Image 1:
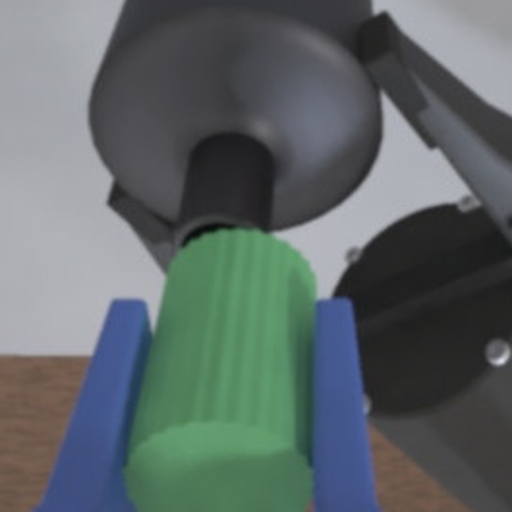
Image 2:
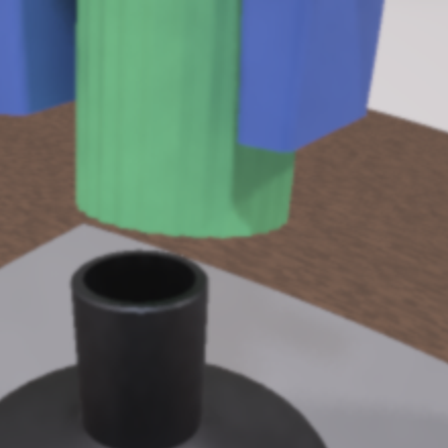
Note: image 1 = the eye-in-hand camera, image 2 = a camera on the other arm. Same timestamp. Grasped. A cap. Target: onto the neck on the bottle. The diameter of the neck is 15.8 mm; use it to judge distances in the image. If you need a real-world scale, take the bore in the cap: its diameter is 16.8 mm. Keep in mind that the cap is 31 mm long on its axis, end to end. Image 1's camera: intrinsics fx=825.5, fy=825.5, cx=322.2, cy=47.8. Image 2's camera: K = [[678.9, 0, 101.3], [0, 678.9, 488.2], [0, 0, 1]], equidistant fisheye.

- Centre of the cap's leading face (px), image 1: (241, 286)
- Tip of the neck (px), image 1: (220, 250)
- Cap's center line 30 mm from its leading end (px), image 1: (220, 474)
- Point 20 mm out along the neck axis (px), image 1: (206, 360)
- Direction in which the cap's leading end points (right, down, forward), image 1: [0.00, -0.49, 0.87]
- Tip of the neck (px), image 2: (139, 276)
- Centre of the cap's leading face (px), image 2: (182, 204)
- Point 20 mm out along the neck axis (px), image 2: (135, 104)
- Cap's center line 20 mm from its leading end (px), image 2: (192, 20)
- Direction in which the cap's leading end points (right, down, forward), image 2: [-0.01, 0.77, 0.64]
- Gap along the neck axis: 8.9 mm
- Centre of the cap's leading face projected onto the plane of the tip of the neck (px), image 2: (181, 278)
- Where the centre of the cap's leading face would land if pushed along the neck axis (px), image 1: (246, 241)

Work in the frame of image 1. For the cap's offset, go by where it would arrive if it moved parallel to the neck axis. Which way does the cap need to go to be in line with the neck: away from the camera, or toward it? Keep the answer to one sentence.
It needs to go away from the camera.

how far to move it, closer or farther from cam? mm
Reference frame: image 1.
farther, 2.8 mm

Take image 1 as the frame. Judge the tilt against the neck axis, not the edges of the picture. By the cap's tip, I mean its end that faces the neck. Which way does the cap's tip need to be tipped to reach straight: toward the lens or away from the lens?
Toward the lens, by 5.5°.

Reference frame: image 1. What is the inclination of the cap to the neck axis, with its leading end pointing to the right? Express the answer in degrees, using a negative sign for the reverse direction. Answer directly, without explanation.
0.7

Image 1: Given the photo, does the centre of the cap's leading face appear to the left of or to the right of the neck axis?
Right

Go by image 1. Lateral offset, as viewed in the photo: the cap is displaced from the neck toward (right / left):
Right

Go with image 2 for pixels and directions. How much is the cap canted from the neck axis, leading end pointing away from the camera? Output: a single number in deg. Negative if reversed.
-4.7

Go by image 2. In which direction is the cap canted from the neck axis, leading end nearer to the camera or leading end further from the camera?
Nearer
